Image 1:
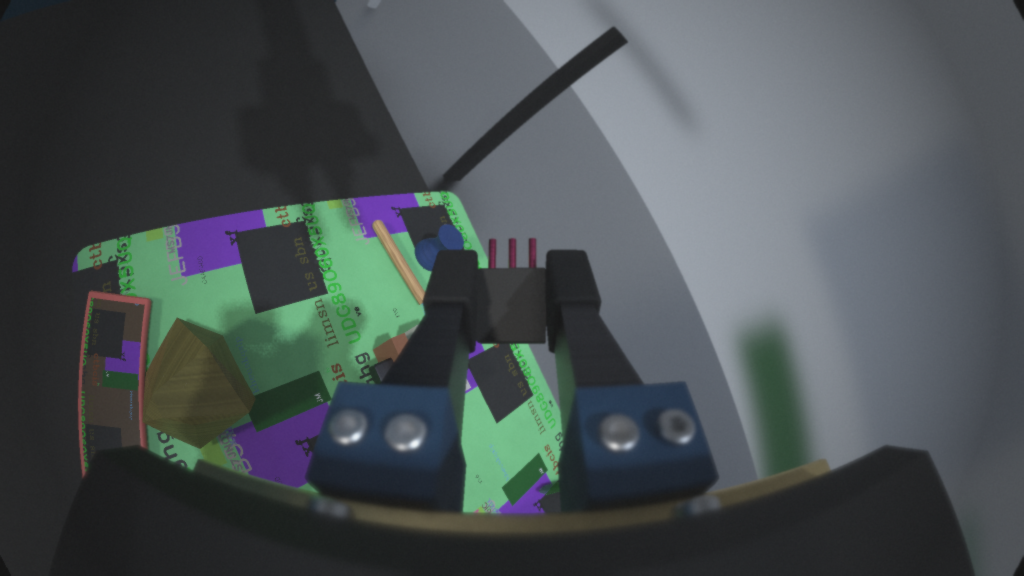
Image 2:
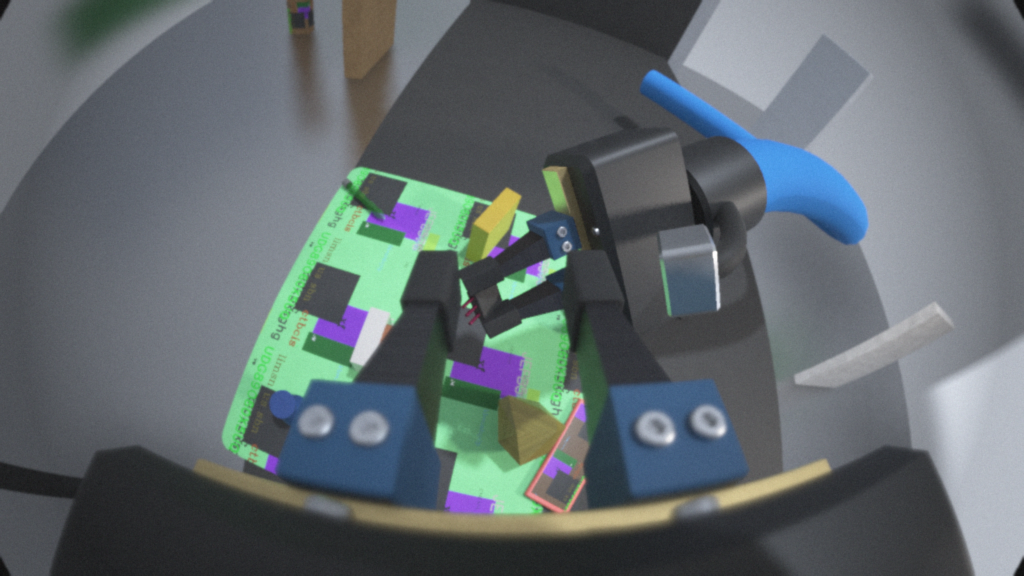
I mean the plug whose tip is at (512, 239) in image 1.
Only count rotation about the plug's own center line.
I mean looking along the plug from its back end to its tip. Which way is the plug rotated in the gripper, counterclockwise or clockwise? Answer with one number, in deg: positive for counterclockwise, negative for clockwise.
4.2

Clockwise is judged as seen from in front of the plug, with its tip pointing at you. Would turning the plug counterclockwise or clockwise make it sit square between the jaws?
Counterclockwise

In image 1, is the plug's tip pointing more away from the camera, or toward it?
Away
